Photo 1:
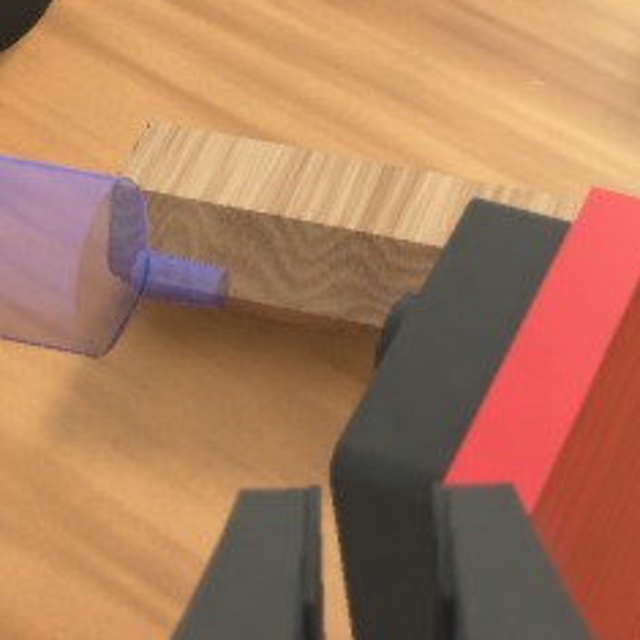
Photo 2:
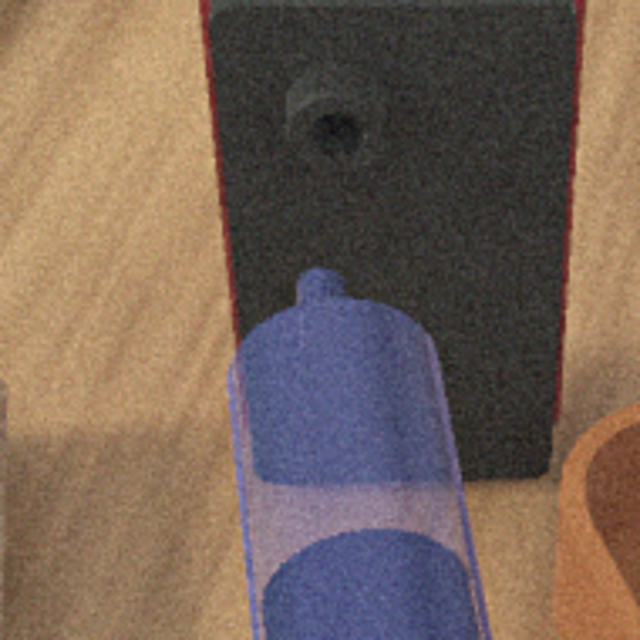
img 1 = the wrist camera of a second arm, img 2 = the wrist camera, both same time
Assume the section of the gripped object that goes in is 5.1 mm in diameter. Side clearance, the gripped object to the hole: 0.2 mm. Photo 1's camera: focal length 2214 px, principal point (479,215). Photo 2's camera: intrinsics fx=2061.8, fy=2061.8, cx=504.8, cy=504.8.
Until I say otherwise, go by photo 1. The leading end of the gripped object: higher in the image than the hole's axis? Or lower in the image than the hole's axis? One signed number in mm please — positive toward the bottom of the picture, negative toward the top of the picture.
-0.3
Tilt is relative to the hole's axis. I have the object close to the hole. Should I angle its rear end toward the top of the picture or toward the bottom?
Top
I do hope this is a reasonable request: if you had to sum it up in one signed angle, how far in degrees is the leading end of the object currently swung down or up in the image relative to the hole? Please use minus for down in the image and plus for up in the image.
+4.9°
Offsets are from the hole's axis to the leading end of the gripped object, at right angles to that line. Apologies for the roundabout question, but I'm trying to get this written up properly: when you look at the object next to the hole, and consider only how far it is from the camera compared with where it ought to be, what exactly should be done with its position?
Move it closer to the camera
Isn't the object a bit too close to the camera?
No
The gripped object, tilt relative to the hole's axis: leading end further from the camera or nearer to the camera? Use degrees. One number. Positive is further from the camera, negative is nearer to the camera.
4.1
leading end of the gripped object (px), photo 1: (222,289)
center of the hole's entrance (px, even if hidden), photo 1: (393,340)
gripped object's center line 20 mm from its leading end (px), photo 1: (38,254)
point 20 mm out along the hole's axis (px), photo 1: (208,287)
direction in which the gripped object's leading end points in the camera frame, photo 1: [0.96, 0.17, -0.20]
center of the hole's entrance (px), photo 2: (336,135)
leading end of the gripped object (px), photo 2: (320,284)
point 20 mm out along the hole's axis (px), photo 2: (335,276)
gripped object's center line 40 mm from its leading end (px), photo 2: (370,628)
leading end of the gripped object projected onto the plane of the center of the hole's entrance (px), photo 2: (322,147)
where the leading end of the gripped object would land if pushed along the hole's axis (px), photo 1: (400,339)
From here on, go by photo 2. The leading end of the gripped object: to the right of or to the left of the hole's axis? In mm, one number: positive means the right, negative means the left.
-1.4
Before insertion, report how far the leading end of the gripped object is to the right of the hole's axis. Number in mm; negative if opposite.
-1.4
